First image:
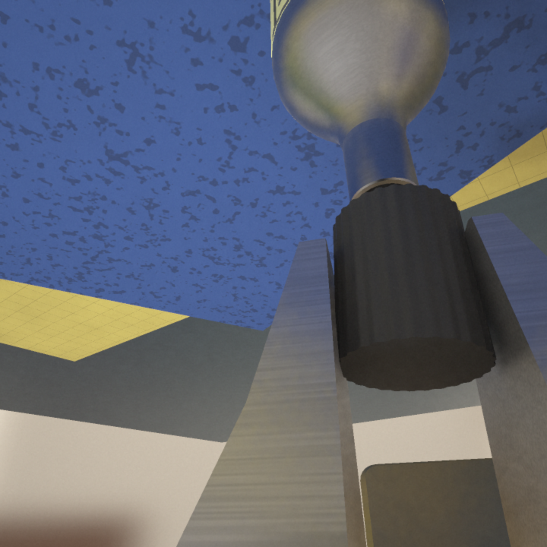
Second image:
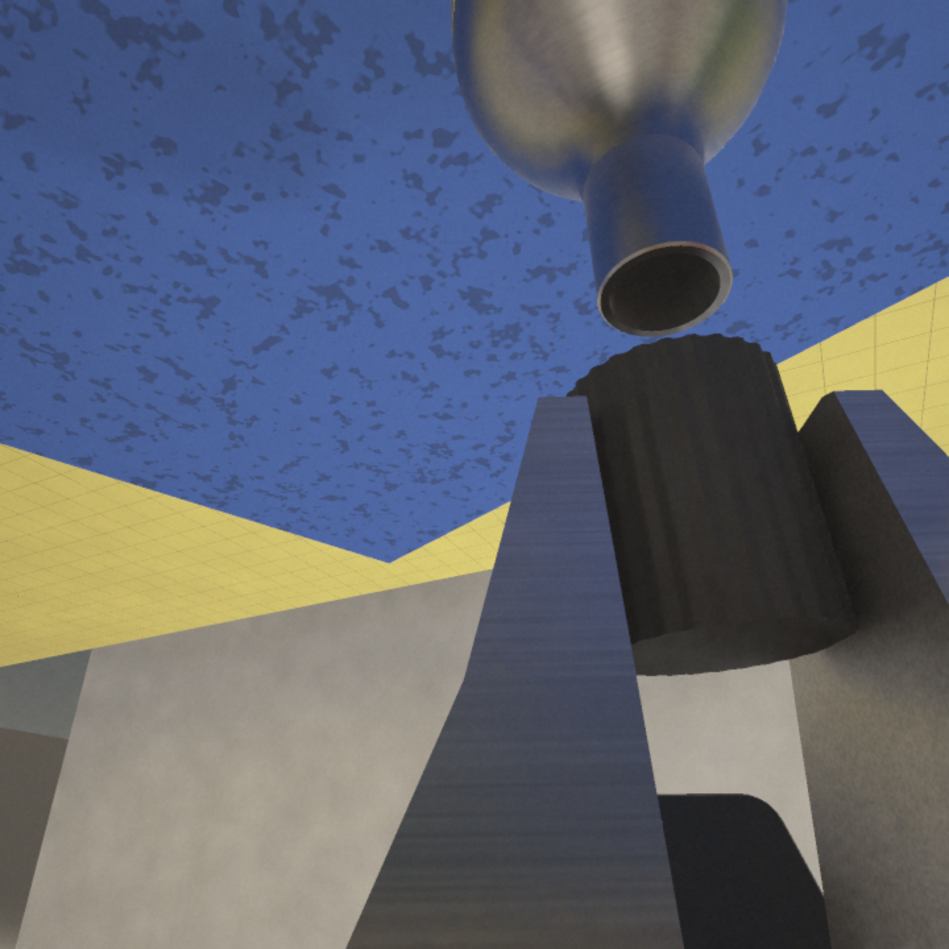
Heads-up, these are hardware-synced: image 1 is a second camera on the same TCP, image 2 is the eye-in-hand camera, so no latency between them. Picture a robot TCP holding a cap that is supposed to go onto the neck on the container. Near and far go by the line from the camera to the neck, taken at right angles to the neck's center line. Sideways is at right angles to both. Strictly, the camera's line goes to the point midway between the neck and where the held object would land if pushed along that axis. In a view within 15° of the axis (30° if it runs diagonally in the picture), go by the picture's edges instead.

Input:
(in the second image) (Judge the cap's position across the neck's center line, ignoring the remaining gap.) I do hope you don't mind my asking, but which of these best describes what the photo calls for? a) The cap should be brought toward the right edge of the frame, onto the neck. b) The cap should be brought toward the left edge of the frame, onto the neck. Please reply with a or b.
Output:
a
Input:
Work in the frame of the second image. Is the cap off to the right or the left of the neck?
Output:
It's off to the left.
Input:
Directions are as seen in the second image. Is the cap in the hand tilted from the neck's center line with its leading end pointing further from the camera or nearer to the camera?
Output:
nearer
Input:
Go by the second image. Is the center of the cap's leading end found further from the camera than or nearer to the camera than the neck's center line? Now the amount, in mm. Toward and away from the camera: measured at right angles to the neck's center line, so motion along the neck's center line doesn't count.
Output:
further, 4.3 mm
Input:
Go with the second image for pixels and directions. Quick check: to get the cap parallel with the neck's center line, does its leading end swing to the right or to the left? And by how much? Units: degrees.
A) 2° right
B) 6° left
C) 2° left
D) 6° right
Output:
A
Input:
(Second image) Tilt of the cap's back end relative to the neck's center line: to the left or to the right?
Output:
right
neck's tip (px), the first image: (385, 202)
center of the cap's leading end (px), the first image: (394, 227)
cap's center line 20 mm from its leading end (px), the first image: (409, 339)
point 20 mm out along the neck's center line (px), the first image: (404, 299)
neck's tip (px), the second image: (664, 294)
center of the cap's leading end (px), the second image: (666, 398)
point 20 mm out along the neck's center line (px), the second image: (700, 473)
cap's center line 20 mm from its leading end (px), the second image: (713, 601)
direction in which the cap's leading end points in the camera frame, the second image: [-0.07, -0.89, 0.44]
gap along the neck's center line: 9.0 mm
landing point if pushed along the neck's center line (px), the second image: (653, 326)
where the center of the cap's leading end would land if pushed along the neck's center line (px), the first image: (385, 186)
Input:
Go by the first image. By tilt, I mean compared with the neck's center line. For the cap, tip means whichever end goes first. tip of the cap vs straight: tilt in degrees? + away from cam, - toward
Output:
+4°
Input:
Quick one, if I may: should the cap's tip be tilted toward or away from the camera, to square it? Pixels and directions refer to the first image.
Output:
Toward
